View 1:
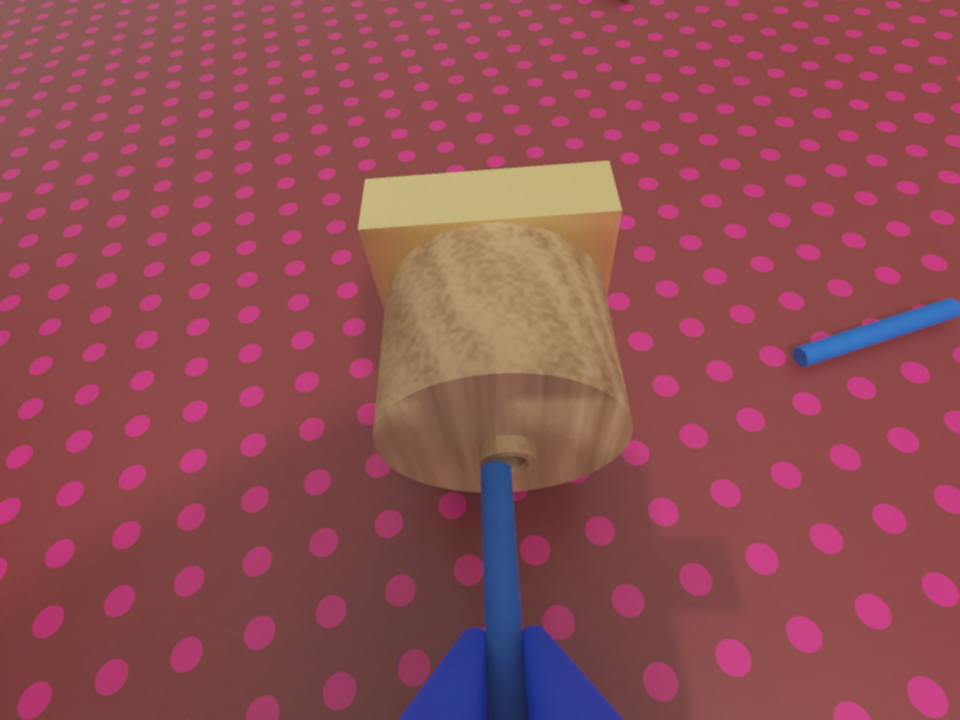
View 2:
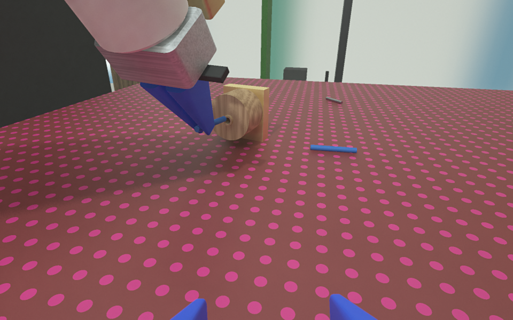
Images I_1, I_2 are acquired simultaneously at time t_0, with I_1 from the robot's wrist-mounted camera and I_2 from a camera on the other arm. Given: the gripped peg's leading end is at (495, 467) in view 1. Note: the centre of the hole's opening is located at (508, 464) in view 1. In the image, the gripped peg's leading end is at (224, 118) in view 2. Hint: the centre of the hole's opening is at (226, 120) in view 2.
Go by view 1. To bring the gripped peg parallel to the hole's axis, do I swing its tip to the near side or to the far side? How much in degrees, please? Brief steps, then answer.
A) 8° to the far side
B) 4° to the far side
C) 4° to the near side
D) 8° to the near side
Tip at (495, 467)
30 mm back along its center line: (503, 633)
If it were straight, that would be at (503, 636)
The difference has a component of 2.1 px to the near side
At about 1.04 px/mm, that's 2.1 / 1.04 = 2.0 mm
Its back end leans asin(2.0 / 30) = 4° that way, so its tip points to the far side
Final answer: C

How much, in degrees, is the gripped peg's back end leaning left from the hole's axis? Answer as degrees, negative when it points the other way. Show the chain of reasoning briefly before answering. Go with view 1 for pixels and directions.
Tip at (495, 467)
30 mm back along its center line: (503, 633)
If it were straight, that would be at (503, 636)
The difference has a component of 0.7 px right
At about 6.1 px/mm, that's 0.7 / 6.1 = 0.1 mm
Its back end leans asin(0.1 / 30) = 0° that way
Final answer: 0

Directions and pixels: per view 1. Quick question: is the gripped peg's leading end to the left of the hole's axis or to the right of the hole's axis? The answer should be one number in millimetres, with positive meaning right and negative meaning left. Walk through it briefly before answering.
Tip at (495, 467), hole at (508, 464)
Gap along the axis ≈ 1.6 mm
Pushed straight in, it lands at (495, 460)
Its miss has a component of 12.8 px left
Scale that way ≈ 5.01 px/mm
Offset = 12.8 / 5.01 = 2.6 mm
Final answer: -2.6

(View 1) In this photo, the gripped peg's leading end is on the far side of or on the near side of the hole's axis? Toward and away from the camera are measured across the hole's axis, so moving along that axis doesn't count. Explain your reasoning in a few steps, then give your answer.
View 1: tip at (495, 467), hole at (508, 464)
View 2: tip at (224, 118), hole at (226, 120)
Let g be the gap along the axis, d the offset away from view 1's camera, and s the offset to the right in view 1
s ≈ -2.5 mm
In view 1 it looks 0.4 mm out along the axis: 0.91 g + 0.41 d + 0.01 s = 0.4
In view 2 it looks -3.4 mm across the axis (down is positive): 0.84 d + 0.54 s = -3.4
Solving: g = 1.6 mm, d = -2.4 mm
Final answer: near side
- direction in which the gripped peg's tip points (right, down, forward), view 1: [-0.03, -0.78, 0.63]
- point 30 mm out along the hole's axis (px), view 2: (211, 128)
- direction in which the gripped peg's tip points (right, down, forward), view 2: [0.42, -0.31, 0.85]
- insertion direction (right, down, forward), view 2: [0.42, -0.37, 0.83]
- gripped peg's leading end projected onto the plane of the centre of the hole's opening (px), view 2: (224, 118)
